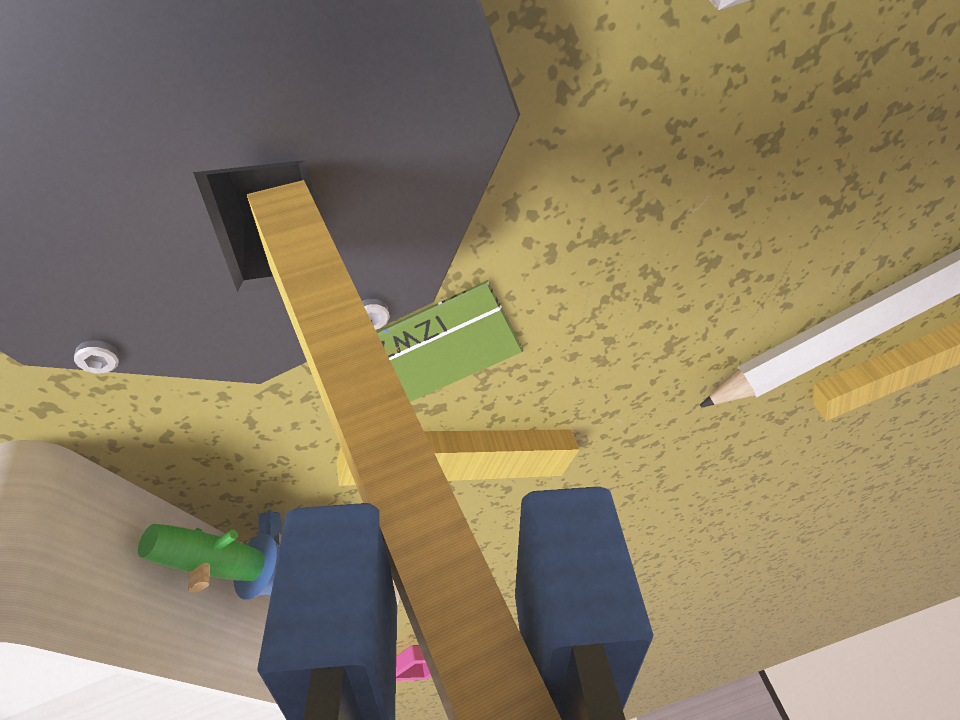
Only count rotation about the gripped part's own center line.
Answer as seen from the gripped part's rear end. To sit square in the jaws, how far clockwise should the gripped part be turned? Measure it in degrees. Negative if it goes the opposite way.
-3

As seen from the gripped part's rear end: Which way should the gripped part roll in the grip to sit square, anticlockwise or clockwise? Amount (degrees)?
Anticlockwise, 3°

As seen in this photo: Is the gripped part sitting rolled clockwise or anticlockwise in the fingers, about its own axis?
Clockwise

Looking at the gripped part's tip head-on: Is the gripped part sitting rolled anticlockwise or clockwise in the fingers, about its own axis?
Anticlockwise
